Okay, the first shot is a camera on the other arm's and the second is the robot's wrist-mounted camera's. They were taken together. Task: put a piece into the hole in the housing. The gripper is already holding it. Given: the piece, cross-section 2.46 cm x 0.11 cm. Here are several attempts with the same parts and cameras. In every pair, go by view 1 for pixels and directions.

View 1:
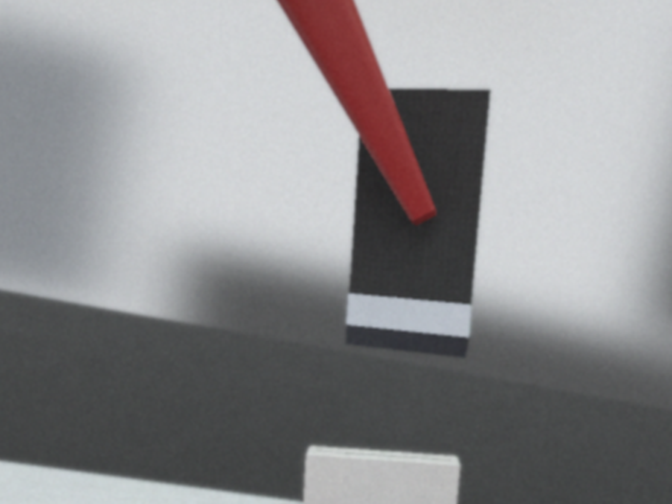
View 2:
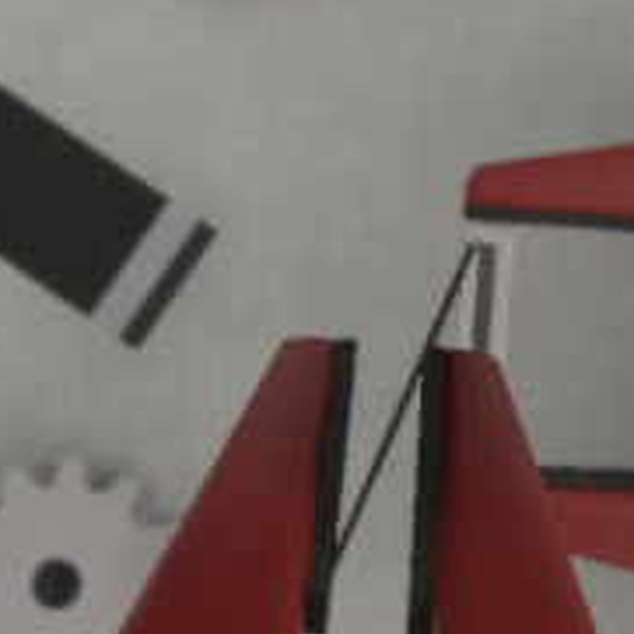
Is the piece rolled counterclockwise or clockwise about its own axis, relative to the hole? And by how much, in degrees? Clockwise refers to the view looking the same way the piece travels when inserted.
19° clockwise
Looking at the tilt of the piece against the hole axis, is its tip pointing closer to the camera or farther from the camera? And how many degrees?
0°
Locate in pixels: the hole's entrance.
(383, 454)
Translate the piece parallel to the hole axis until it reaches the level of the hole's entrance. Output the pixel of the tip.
(397, 449)
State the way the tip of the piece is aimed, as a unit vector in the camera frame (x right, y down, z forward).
[-0.07, 0.98, 0.18]

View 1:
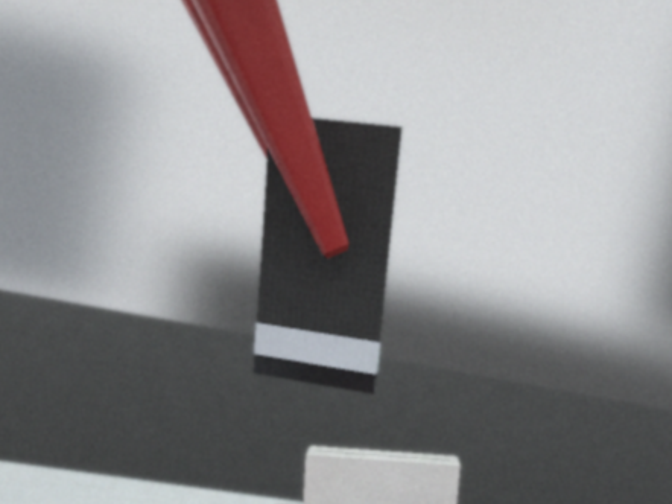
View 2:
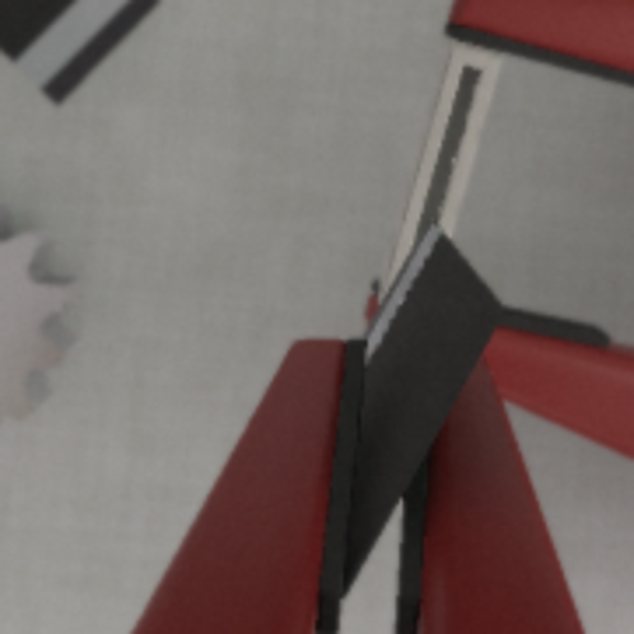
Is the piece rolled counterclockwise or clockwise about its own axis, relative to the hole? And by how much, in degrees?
14° clockwise
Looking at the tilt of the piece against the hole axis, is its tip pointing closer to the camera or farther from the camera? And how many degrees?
6° farther
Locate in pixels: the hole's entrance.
(383, 454)
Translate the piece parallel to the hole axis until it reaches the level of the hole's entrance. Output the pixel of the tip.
(309, 445)
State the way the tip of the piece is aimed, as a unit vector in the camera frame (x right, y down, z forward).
[-0.11, 0.96, 0.27]

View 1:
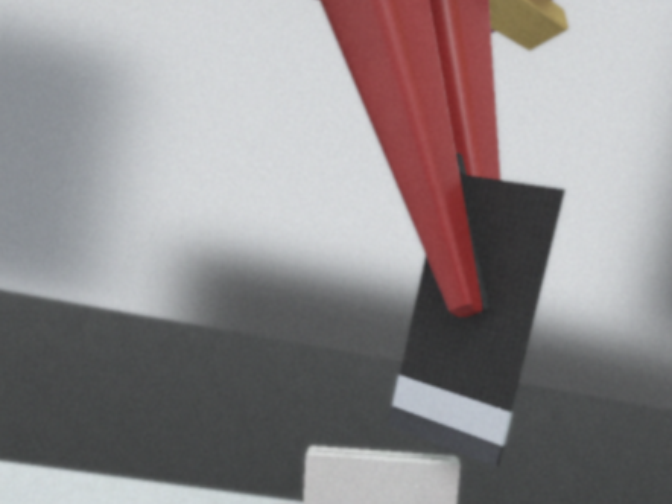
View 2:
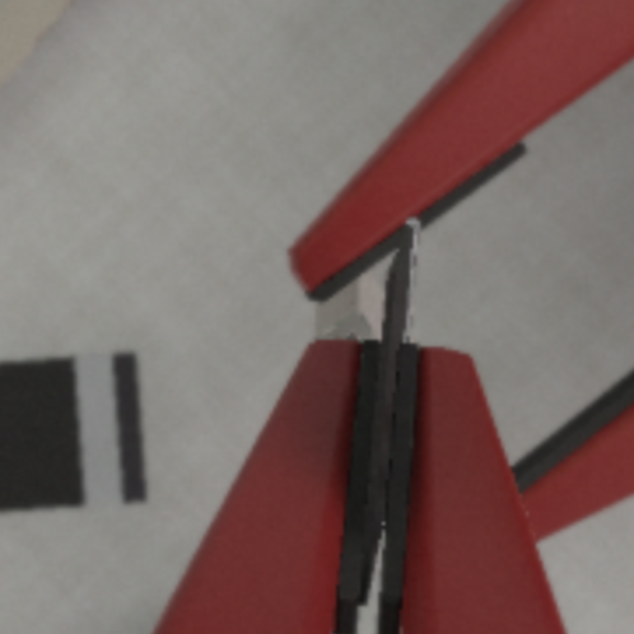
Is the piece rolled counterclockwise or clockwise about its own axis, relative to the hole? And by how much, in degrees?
37° clockwise
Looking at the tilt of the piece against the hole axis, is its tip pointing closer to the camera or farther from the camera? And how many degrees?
0°
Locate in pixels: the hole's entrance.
(383, 454)
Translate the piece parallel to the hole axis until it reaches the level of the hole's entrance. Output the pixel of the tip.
(439, 465)
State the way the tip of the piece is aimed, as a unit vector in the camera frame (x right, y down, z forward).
[-0.21, 0.96, 0.19]
